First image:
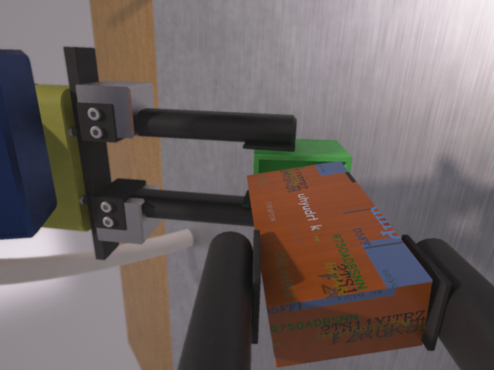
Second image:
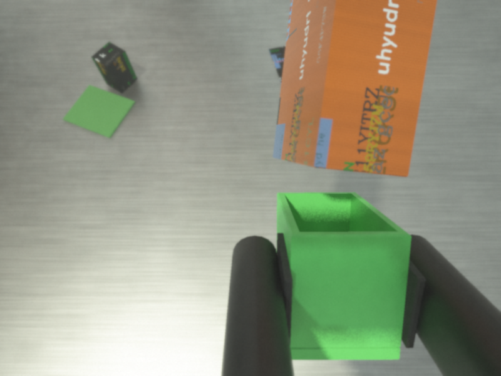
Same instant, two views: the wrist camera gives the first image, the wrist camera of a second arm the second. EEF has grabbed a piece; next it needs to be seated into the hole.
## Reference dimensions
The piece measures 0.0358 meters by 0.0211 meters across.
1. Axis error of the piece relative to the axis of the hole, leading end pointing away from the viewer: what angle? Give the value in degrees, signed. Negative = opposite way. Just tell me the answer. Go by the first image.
-8.1
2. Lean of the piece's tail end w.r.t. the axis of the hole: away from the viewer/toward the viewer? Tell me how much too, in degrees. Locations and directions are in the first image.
8.1° away
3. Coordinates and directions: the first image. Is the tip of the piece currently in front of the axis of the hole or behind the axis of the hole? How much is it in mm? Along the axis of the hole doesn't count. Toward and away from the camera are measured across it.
3 mm in front
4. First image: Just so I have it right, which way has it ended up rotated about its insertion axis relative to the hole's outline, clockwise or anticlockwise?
Anticlockwise
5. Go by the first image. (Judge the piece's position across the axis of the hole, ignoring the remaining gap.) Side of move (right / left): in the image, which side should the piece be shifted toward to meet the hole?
Right
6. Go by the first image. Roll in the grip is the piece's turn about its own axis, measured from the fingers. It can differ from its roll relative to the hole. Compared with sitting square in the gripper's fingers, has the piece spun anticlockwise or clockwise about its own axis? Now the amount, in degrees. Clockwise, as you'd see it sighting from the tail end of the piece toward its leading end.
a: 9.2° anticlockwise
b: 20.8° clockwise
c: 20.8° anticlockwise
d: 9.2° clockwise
a
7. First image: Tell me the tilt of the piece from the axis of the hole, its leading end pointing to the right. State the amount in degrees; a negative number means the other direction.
-2.8
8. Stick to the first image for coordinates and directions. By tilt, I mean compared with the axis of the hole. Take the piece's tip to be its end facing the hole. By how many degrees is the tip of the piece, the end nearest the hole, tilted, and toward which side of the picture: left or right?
2.8° to the left
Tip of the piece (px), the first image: [295, 192]
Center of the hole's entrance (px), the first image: [300, 185]
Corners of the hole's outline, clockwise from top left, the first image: [258, 159], [346, 162], [340, 210], [257, 207]
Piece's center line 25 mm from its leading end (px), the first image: [309, 228]
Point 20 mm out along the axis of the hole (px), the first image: [307, 204]
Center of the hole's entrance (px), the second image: [330, 209]
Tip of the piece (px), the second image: [328, 165]
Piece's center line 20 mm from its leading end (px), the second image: [339, 86]
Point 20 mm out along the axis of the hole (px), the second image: [333, 136]
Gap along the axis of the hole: 13 mm
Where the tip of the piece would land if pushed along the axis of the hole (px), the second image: [326, 213]
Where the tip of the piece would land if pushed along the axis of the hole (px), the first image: [292, 181]
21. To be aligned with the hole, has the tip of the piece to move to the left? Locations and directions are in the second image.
No
